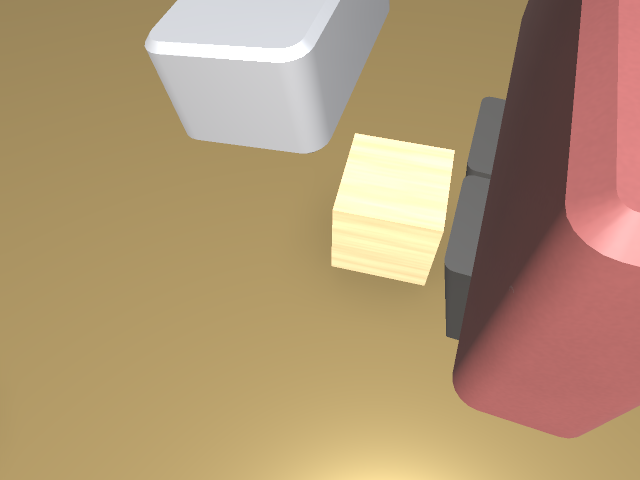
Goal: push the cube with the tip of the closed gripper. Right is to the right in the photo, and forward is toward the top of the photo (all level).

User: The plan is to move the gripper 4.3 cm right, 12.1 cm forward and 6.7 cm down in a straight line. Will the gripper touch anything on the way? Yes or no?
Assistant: No
